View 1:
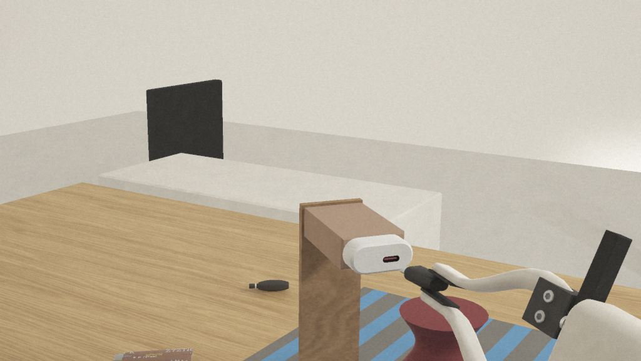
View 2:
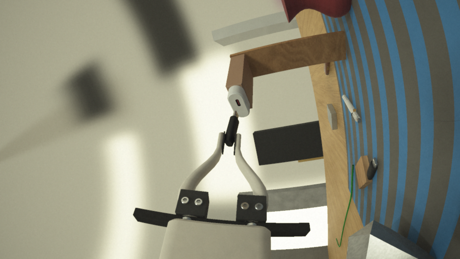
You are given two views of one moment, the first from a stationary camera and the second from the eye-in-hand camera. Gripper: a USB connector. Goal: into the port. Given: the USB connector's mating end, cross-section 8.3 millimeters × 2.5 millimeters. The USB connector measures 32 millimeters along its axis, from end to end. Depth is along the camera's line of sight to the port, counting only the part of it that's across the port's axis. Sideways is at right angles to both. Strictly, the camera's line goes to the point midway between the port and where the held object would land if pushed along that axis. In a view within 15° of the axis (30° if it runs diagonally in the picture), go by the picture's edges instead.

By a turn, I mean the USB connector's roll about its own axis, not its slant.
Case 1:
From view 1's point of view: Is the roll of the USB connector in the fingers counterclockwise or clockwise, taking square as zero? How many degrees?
20.7° counterclockwise

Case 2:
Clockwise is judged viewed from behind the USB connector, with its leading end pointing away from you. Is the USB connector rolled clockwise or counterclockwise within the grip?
counterclockwise

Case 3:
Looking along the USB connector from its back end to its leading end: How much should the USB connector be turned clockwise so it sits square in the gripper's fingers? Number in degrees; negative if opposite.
20.7
